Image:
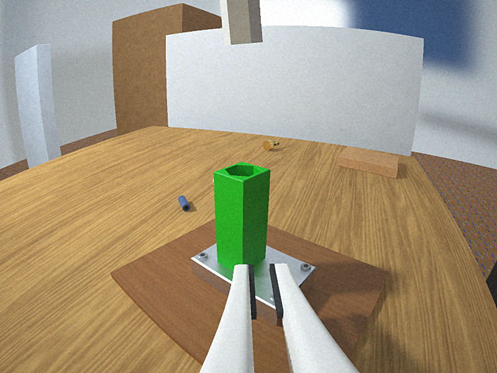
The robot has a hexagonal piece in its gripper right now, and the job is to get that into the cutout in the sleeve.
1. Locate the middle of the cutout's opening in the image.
[242, 170]

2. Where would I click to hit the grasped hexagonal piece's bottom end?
[243, 43]

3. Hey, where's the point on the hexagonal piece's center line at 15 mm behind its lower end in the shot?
[240, 13]

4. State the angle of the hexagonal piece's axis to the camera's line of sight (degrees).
89.4°

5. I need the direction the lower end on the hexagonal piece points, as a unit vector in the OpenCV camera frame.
[0.08, 0.86, 0.51]

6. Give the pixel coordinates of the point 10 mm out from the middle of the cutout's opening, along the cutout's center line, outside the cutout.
[242, 152]

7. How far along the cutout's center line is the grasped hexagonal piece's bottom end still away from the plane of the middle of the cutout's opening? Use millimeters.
64.2 mm

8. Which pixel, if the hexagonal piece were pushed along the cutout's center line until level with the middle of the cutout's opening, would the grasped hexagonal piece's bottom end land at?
[241, 171]

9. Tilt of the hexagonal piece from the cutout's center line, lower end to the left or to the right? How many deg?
Right, 5.6°

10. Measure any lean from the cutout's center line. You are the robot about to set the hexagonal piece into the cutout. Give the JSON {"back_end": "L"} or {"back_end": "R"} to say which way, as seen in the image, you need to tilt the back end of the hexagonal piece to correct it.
{"back_end": "R"}

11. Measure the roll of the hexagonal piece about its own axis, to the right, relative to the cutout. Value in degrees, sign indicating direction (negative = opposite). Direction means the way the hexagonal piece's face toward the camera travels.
+2.3

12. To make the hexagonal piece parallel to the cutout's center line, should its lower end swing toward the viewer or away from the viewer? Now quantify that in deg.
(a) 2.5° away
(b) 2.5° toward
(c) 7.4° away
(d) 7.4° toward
d

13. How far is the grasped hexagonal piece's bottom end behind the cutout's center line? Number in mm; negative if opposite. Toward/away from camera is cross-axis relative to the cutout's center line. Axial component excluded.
-1.9

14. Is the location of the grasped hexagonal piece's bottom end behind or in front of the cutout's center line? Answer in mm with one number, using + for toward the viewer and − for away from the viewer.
+1.9
